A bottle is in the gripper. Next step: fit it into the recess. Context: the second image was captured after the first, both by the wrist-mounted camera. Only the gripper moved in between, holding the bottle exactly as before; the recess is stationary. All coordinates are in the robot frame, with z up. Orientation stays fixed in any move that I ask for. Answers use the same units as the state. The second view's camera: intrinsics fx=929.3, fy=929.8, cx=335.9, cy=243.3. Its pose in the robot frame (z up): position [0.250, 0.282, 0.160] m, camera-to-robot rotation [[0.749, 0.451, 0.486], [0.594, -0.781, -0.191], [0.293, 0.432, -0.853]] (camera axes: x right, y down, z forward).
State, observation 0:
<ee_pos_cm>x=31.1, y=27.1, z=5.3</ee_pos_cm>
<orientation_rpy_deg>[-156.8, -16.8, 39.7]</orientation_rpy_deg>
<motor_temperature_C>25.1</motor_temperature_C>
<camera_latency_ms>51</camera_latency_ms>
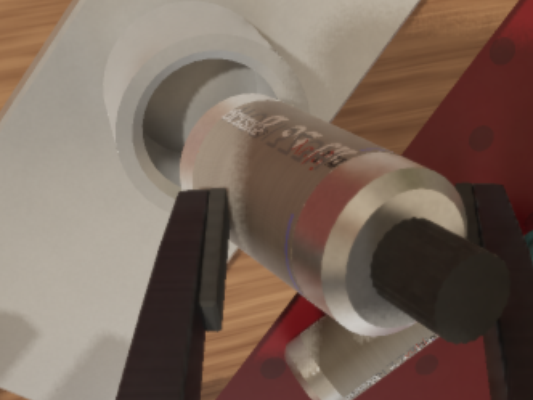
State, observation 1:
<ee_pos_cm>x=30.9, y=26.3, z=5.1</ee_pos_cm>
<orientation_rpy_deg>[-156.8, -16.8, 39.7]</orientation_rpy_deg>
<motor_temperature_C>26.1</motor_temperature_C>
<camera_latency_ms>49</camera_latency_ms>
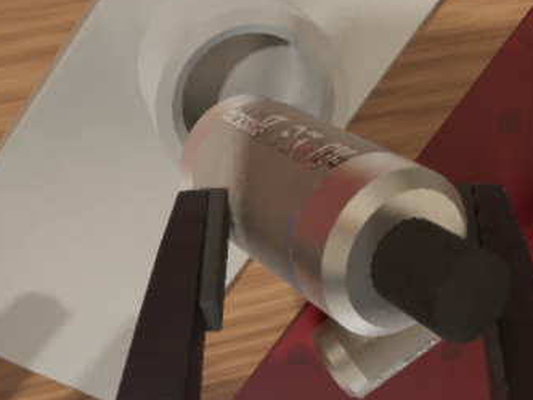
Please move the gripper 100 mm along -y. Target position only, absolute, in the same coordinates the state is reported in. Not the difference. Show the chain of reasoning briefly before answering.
Now at x=30.9, y=26.3, z=5.1
Move by x=0.0, y=-10.0, z=0.0
x: 30.9 + 0.0 = 30.9
y: 26.3 - 10.0 = 16.3
z: 5.1 + 0.0 = 5.1
Final answer: x=30.9, y=16.3, z=5.1
